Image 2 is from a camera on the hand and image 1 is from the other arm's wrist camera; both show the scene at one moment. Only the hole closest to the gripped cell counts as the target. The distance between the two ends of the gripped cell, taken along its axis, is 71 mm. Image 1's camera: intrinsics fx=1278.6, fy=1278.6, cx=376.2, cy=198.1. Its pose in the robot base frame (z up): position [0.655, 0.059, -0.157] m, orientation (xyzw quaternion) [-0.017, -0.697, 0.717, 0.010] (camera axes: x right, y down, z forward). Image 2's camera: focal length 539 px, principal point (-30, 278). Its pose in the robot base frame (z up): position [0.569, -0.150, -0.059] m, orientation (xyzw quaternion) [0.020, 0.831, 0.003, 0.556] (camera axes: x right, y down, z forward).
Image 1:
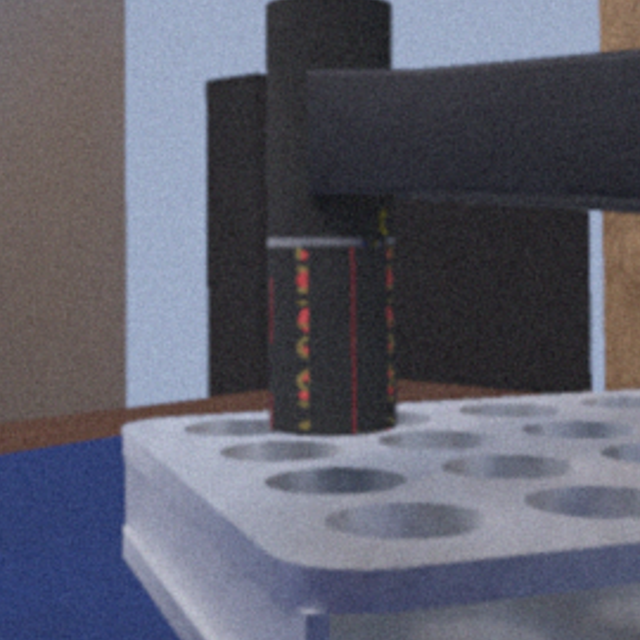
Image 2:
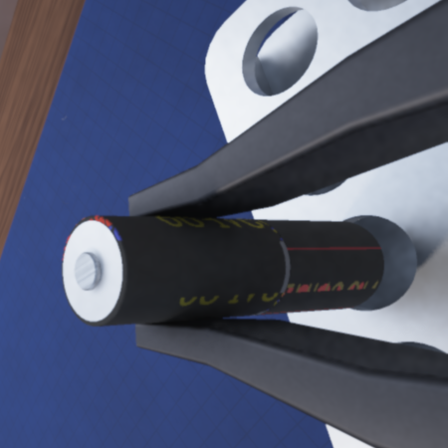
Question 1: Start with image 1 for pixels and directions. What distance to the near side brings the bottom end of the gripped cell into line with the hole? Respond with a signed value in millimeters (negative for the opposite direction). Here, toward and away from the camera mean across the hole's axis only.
0
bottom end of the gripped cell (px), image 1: (333, 427)
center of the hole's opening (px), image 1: (335, 480)
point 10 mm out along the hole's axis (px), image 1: (335, 419)
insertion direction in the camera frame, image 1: [0.01, 1.00, -0.03]
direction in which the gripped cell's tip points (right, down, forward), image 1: [0.01, 1.00, -0.03]
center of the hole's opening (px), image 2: (362, 263)
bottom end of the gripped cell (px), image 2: (337, 265)
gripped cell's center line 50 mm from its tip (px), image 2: (173, 269)
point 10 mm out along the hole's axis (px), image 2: (334, 263)
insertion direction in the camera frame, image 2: [0.92, -0.03, 0.38]
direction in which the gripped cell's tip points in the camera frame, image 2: [0.92, -0.03, 0.38]
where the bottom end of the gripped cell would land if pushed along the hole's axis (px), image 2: (360, 264)
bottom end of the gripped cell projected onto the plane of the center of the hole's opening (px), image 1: (334, 480)
